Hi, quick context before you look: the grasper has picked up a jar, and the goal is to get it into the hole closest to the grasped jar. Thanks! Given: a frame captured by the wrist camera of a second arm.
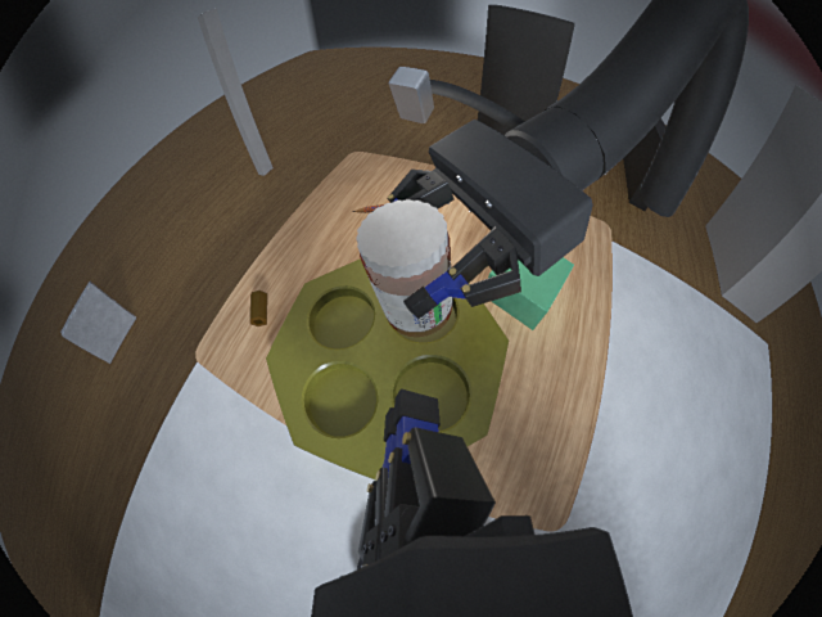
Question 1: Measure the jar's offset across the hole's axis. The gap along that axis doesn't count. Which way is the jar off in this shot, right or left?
It's off to the left.
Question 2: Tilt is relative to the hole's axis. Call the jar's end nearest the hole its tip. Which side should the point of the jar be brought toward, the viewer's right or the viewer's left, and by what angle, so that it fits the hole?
The viewer's left, 6°
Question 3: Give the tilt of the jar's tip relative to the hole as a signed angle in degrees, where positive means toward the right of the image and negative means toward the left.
+6°
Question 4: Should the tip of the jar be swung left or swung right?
It should be swung left.
